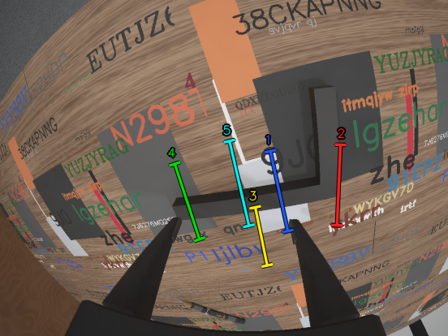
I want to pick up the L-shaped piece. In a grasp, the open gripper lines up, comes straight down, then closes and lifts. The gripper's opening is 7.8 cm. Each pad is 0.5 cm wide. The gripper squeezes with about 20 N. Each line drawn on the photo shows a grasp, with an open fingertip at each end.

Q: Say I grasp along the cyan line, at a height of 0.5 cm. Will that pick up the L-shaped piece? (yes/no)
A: yes
